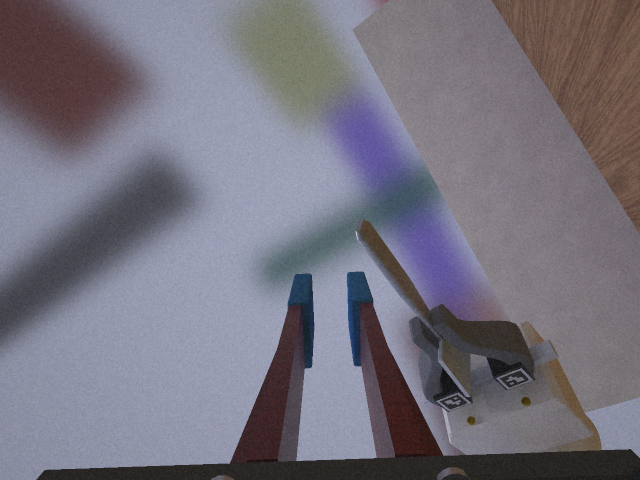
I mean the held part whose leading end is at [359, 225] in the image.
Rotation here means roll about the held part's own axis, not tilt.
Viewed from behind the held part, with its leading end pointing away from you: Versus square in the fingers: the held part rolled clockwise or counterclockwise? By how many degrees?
Counterclockwise, 14°
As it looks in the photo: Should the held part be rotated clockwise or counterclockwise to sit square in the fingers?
Counterclockwise
